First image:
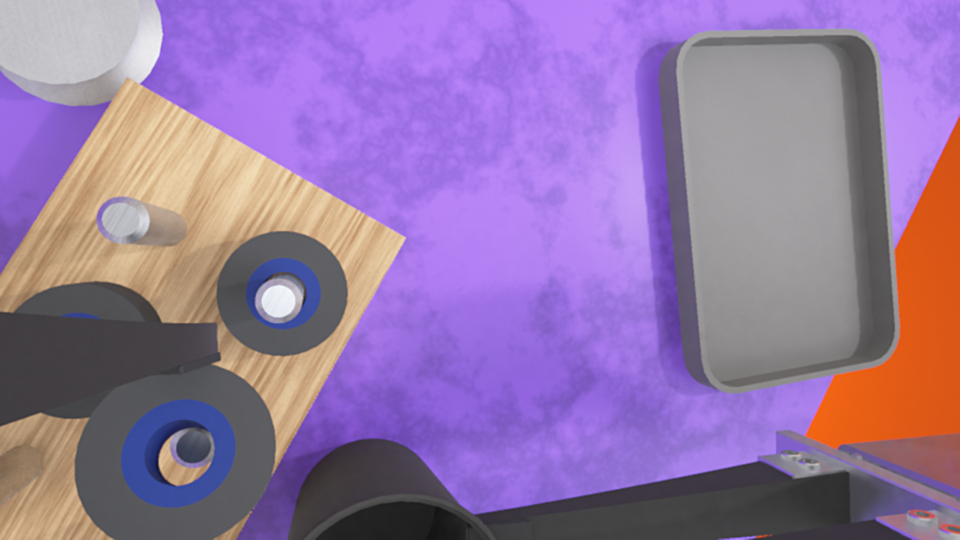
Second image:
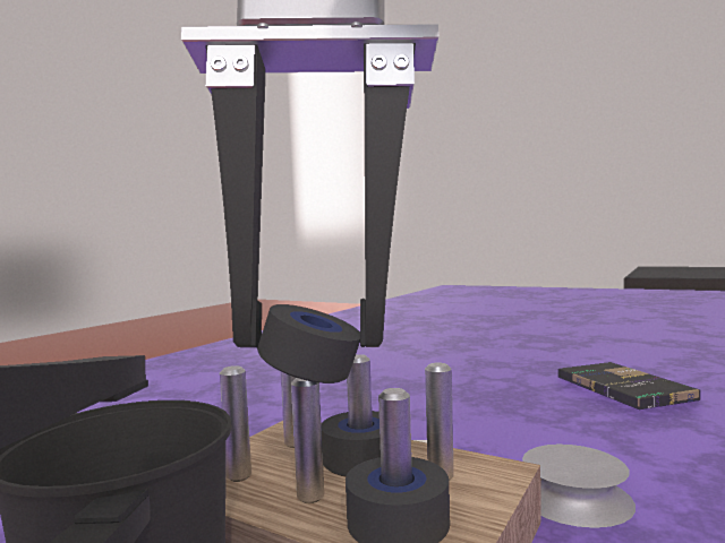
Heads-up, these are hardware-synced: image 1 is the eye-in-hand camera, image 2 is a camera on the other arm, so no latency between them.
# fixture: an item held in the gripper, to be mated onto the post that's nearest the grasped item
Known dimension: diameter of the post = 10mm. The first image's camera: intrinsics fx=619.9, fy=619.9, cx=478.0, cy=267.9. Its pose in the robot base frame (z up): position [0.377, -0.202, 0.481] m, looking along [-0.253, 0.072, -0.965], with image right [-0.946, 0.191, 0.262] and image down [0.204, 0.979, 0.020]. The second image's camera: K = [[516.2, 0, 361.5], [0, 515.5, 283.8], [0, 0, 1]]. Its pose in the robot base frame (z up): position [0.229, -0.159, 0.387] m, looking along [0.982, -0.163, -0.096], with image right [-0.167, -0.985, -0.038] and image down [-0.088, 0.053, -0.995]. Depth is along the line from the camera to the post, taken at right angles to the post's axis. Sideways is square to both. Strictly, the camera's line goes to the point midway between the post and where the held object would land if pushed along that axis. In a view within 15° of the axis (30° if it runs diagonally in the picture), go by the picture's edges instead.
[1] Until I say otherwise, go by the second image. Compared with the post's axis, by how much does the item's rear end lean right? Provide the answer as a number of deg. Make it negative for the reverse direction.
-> 20
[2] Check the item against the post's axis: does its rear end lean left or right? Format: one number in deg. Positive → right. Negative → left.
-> 20
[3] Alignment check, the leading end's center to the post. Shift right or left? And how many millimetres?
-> right, 0.4 mm
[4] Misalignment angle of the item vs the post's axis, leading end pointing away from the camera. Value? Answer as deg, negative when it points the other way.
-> 6
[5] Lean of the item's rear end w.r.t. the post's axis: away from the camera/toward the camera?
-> toward
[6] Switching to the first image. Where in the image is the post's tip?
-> x=193, y=447
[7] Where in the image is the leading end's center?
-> x=190, y=457
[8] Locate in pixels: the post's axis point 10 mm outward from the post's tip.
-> x=184, y=462
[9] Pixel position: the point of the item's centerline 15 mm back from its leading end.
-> x=180, y=452
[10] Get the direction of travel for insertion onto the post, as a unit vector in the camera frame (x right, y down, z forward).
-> [-0.26, -0.02, 0.96]
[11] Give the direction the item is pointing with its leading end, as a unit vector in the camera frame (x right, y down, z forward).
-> [-0.29, 0.33, 0.90]
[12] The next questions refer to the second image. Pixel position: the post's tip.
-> x=304, y=378
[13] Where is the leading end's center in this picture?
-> x=303, y=362
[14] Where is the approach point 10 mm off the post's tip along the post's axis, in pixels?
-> x=303, y=350
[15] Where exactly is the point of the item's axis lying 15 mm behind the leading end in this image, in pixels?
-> x=315, y=323
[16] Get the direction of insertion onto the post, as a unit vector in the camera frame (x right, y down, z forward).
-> [0.04, 0.99, 0.10]
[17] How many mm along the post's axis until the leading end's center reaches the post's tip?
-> 5.7 mm
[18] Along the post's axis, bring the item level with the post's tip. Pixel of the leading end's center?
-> x=303, y=378
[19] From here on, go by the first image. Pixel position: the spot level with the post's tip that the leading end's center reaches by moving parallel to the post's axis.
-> x=195, y=448
